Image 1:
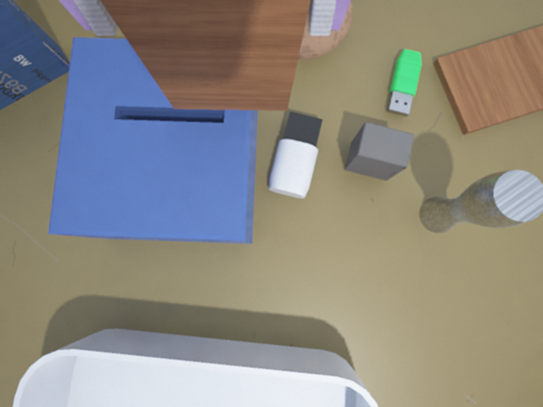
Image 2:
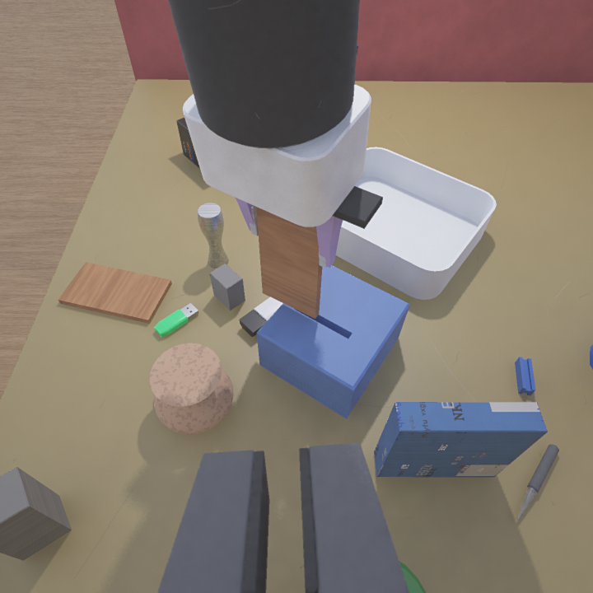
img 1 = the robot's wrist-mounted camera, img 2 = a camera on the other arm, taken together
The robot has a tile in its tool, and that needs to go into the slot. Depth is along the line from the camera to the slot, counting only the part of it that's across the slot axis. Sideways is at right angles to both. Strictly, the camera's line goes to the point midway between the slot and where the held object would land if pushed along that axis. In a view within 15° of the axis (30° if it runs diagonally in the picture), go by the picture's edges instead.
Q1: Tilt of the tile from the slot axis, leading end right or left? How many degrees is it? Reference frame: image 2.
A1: Right, 1 degree
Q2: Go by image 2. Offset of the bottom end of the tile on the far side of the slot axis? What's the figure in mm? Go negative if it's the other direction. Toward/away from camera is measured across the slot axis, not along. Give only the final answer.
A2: 11
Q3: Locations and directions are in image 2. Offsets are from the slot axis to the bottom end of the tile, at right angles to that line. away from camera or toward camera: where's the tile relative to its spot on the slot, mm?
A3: away from camera, 11 mm
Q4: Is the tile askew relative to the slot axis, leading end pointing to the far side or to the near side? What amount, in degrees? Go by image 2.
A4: Near side, 4 degrees
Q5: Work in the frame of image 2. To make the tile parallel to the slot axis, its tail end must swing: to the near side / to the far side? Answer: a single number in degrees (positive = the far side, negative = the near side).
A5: -4
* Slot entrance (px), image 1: [169, 114]
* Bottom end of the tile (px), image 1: [231, 103]
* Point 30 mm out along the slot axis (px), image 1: [143, 80]
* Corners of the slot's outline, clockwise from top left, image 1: [115, 105], [224, 109], [223, 123], [113, 119]
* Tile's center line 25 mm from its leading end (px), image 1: [225, 75]
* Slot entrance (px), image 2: [322, 320]
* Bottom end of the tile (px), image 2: [290, 303]
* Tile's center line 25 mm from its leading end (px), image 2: [290, 281]
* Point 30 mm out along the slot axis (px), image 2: [325, 296]
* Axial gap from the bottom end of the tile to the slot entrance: 5 mm
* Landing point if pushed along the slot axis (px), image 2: [290, 307]
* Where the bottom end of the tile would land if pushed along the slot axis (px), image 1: [232, 108]
